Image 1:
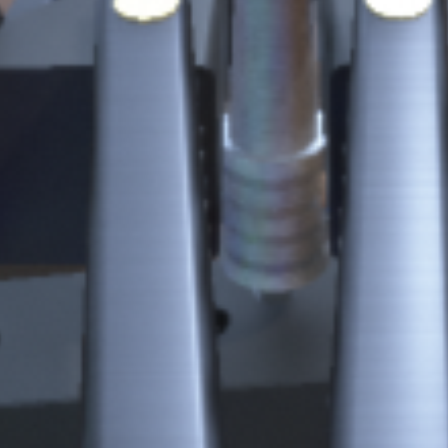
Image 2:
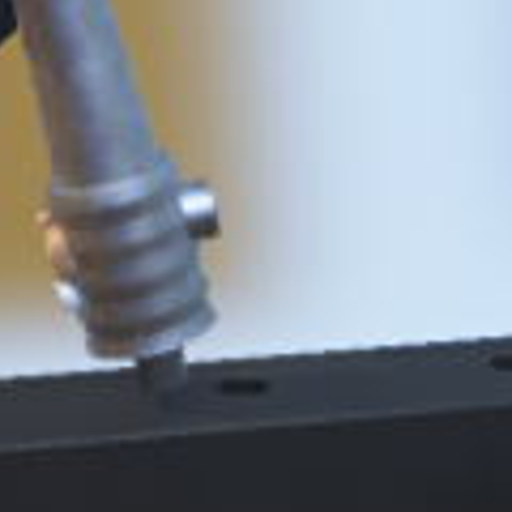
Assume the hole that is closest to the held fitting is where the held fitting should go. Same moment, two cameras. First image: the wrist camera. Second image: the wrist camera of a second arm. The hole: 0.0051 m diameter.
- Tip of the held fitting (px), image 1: [274, 290]
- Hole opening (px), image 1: [207, 324]
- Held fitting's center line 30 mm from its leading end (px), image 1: [272, 53]
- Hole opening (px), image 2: [243, 387]
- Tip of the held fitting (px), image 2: [165, 382]
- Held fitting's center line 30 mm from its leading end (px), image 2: [79, 70]
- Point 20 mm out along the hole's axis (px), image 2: [238, 178]
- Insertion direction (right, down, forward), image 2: [0.02, 0.96, 0.26]
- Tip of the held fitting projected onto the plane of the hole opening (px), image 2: [166, 401]
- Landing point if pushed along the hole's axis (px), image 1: [278, 303]
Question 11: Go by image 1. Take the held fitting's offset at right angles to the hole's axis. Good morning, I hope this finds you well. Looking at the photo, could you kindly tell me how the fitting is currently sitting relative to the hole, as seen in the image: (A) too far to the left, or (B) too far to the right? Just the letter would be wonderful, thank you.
B
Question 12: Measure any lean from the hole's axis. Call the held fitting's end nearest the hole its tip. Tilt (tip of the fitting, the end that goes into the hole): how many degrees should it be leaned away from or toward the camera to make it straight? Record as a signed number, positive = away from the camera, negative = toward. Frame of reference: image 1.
-3°
